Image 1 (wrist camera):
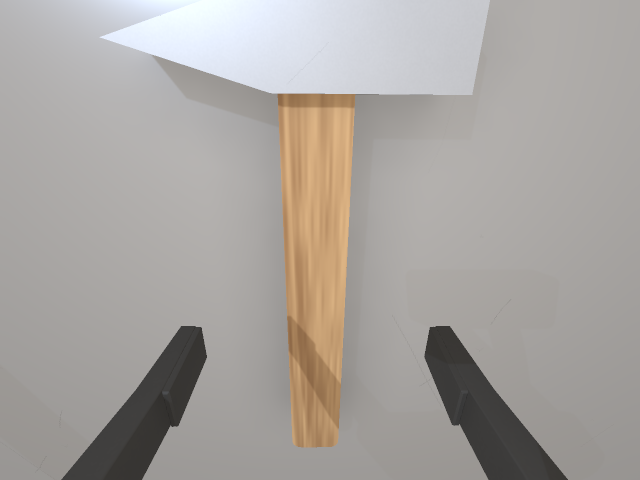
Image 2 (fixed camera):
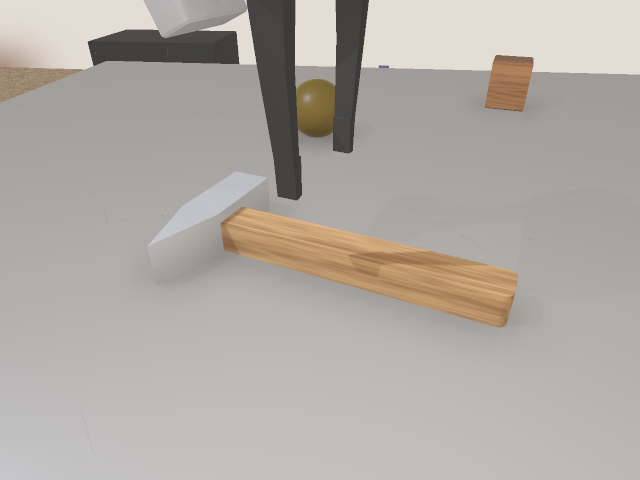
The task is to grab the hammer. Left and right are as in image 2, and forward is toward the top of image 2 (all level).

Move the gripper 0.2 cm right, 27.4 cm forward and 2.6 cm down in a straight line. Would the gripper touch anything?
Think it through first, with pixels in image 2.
Path of the gripper's tip: (318, 171) to (320, 95)
Height above the table: 7.1 cm to 4.5 cm
After 20.7 cm, a finger hits the ball at (331, 96).
Answer: Yes
